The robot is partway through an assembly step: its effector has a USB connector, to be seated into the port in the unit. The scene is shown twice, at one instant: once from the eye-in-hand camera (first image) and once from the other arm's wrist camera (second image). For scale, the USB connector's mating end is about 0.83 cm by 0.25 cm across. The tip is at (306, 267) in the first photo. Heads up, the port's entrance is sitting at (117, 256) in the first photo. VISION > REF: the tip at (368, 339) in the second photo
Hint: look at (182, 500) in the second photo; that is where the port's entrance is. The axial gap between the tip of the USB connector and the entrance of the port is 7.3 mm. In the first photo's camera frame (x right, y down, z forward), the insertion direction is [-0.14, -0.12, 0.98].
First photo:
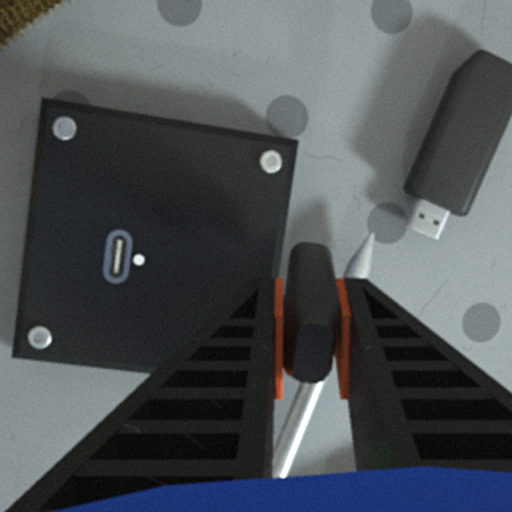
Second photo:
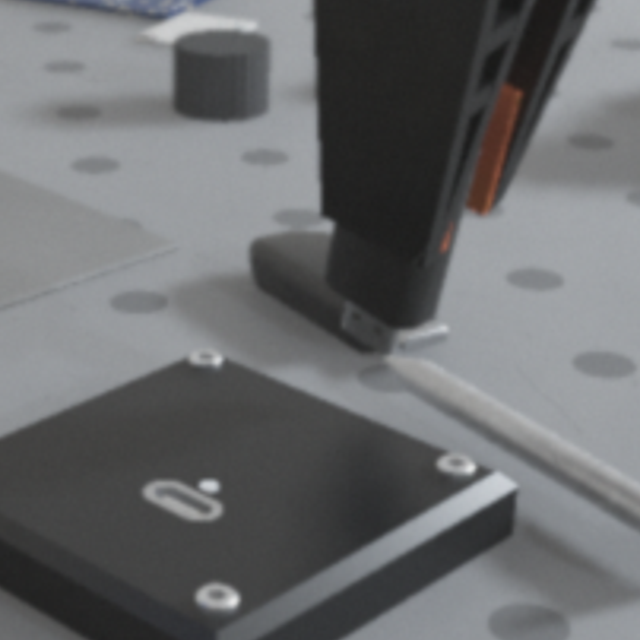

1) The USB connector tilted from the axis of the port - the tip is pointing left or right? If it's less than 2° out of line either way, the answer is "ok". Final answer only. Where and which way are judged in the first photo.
Right
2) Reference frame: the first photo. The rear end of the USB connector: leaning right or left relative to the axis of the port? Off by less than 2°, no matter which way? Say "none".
Left
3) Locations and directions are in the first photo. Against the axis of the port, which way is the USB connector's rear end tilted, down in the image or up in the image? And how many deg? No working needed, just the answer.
Down, 14°
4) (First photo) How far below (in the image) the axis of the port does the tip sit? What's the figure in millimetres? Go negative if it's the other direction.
2
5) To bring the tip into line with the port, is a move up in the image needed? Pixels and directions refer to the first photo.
Yes
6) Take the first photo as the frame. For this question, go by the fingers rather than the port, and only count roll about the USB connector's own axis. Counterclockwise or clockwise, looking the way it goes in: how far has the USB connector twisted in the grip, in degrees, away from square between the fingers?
clockwise, 7 degrees
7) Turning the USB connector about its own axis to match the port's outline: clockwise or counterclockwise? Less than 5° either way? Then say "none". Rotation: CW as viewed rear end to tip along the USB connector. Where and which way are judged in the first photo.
none
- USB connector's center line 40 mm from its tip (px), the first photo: (312, 352)
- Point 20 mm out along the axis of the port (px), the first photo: (108, 265)
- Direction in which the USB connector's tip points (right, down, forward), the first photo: [0.00, -0.36, 0.93]
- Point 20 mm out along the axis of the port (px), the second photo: (183, 345)
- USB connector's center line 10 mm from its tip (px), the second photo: (383, 278)
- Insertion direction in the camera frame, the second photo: [0.00, 0.88, 0.48]
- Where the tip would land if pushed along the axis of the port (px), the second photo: (365, 389)
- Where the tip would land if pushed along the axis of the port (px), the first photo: (301, 264)
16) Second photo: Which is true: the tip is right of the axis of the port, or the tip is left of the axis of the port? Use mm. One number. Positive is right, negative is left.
22
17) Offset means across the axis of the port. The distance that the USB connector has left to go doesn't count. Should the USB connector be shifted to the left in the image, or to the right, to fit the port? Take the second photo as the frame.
It should be shifted to the left.
